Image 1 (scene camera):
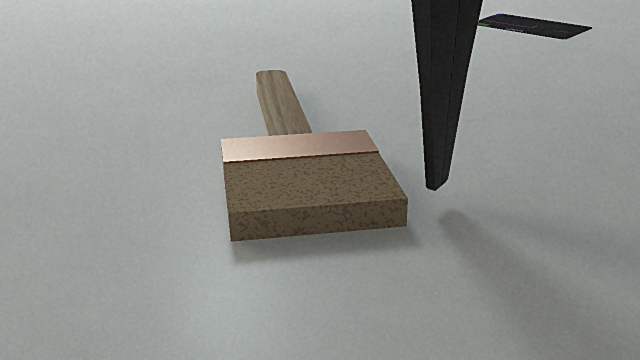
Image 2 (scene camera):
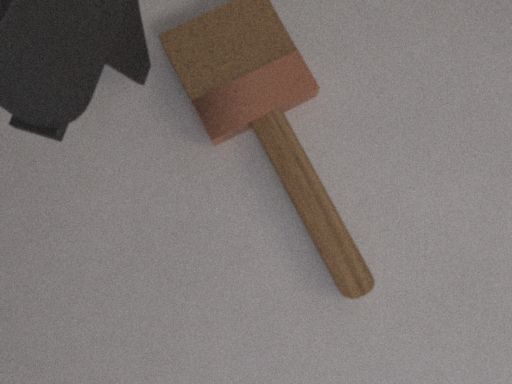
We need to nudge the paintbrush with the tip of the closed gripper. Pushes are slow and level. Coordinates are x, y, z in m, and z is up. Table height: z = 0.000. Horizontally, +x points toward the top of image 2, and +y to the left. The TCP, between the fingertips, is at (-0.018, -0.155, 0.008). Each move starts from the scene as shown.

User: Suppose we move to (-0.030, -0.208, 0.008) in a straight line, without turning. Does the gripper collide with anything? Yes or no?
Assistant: Yes

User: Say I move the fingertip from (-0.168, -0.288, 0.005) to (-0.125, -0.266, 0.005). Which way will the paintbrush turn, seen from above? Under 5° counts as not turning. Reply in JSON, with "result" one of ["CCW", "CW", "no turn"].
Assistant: {"result": "no turn"}

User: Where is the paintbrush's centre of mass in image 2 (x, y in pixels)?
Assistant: (262, 110)
